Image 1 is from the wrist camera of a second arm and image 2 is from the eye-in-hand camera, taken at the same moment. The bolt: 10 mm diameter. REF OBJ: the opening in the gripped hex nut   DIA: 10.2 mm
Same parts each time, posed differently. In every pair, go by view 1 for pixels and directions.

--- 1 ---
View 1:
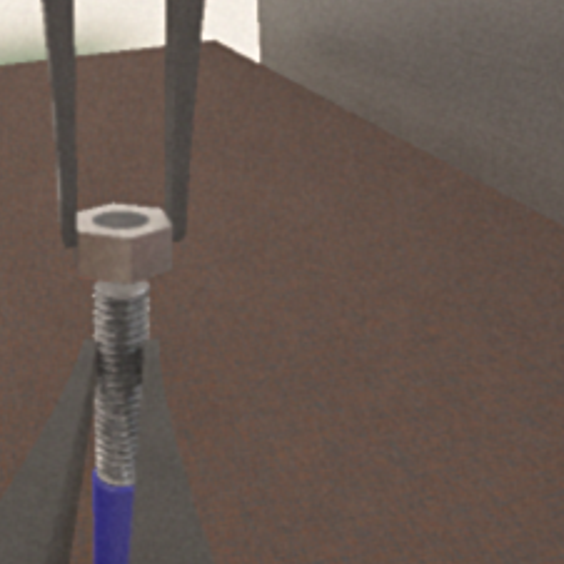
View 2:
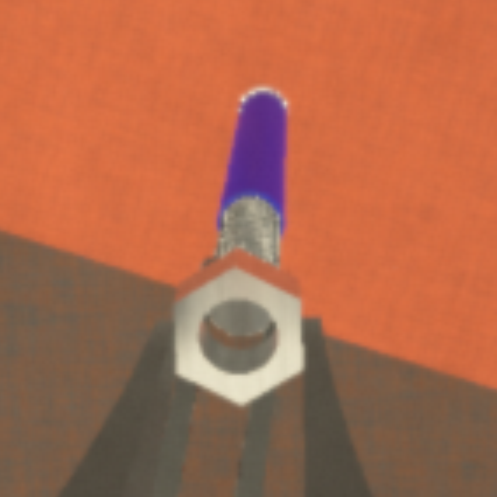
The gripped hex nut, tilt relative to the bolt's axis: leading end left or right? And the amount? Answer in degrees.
0°
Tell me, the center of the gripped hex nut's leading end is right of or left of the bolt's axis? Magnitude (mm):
0.0 mm

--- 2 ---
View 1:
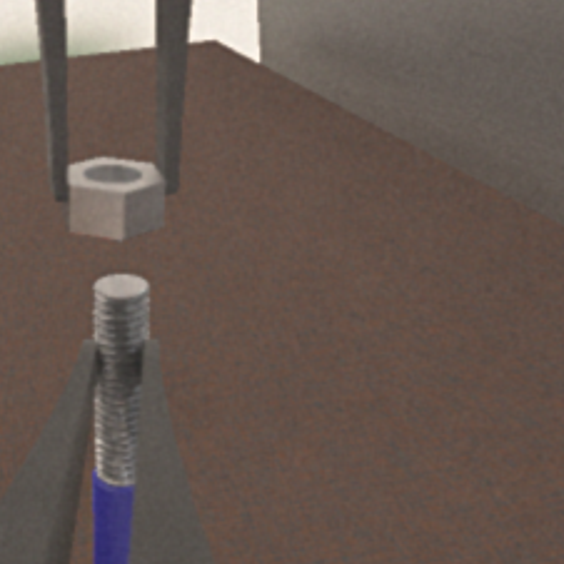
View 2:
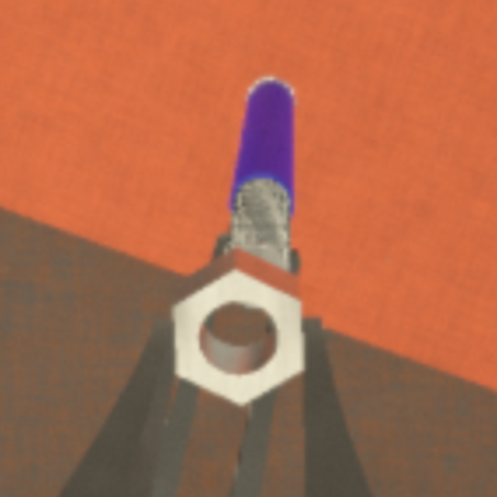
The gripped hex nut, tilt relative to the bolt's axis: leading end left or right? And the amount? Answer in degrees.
left, 2°
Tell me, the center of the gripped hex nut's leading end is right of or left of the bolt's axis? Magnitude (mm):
left, 1.7 mm

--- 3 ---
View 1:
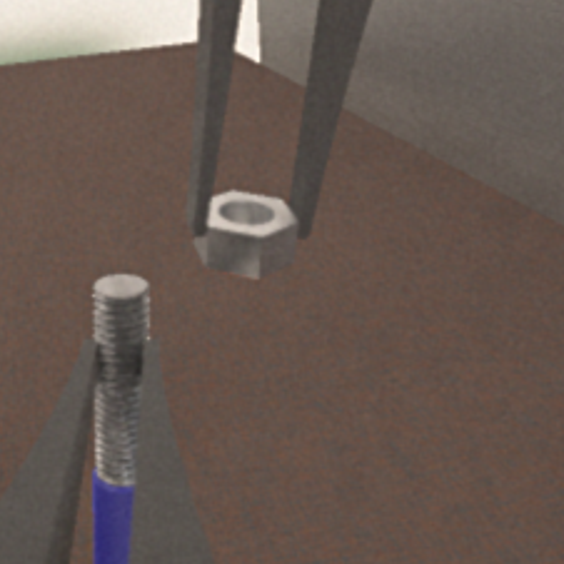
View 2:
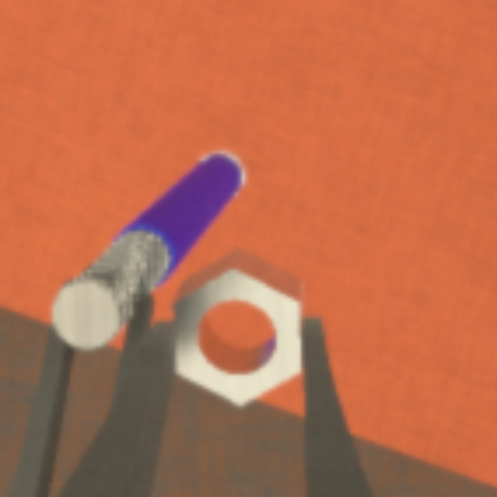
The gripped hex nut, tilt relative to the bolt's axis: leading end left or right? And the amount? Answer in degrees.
left, 2°
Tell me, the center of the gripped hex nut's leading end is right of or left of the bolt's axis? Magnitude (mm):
right, 21.5 mm

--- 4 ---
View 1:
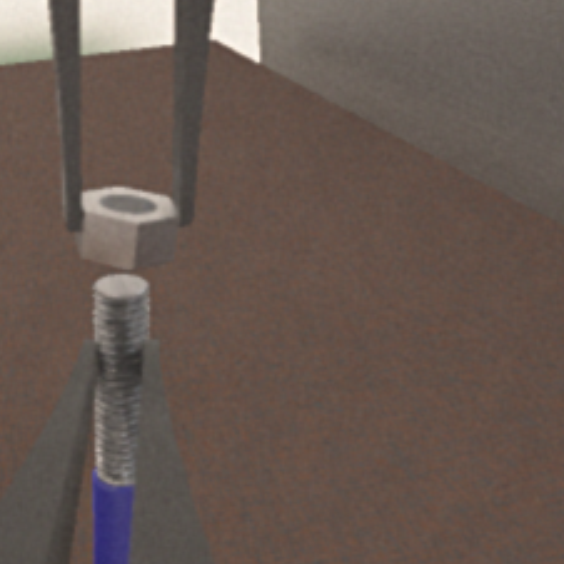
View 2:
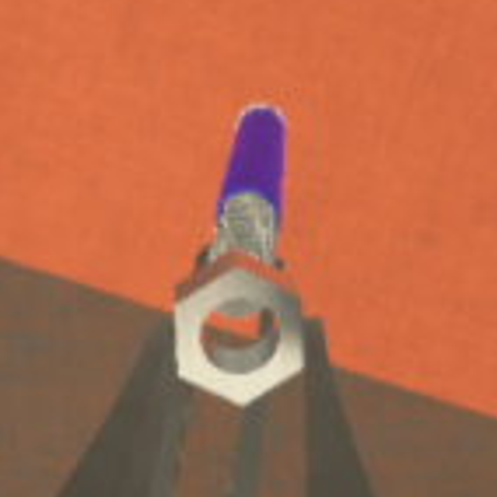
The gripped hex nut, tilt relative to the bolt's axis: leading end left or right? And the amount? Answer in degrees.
left, 6°
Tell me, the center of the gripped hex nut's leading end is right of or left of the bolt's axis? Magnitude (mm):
right, 0.3 mm
